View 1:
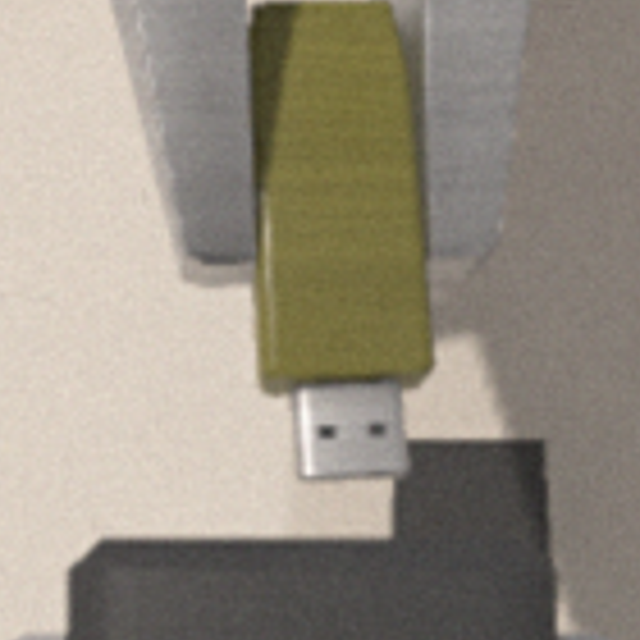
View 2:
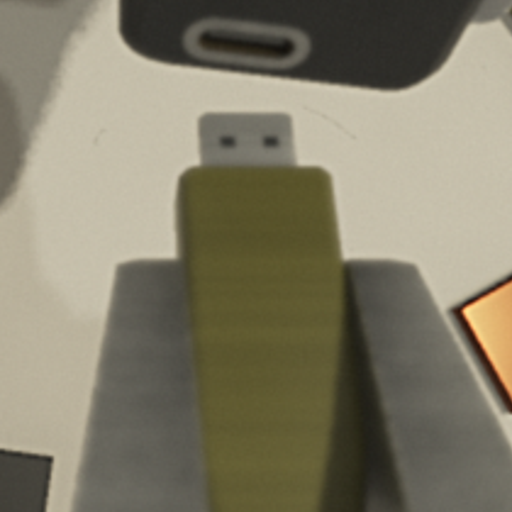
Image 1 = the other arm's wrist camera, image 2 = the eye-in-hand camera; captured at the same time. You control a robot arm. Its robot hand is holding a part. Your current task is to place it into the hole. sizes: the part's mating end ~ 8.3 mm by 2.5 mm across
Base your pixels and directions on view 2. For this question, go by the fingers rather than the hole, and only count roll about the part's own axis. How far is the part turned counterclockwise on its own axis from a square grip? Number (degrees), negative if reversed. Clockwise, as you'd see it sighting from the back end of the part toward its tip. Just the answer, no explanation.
0
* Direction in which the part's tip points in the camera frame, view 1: [0.07, 0.97, -0.22]
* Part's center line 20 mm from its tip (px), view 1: (333, 217)
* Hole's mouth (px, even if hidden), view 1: (366, 542)
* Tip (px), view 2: (244, 118)
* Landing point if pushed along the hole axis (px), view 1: (353, 543)
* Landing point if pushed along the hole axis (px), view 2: (243, 78)
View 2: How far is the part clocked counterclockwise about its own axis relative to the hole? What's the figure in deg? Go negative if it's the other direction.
6
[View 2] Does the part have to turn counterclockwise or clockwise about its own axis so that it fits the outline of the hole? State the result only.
Clockwise
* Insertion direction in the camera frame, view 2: [0.06, -0.83, 0.55]
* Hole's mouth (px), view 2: (246, 43)
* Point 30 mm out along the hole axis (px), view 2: (257, 351)
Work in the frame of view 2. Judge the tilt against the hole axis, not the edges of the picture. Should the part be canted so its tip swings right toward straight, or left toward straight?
Right
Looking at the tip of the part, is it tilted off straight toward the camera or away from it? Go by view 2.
Toward
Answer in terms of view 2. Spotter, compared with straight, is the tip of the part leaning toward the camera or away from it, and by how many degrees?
Toward the camera, 5°
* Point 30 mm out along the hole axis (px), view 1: (364, 122)
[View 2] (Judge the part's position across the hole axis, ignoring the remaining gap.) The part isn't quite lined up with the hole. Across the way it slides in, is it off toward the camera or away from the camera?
away
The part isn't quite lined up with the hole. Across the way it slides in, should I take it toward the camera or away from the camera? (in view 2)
toward
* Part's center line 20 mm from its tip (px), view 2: (263, 327)
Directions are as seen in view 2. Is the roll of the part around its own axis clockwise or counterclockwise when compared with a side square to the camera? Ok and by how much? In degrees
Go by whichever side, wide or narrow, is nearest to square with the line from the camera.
11 degrees clockwise
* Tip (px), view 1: (352, 478)
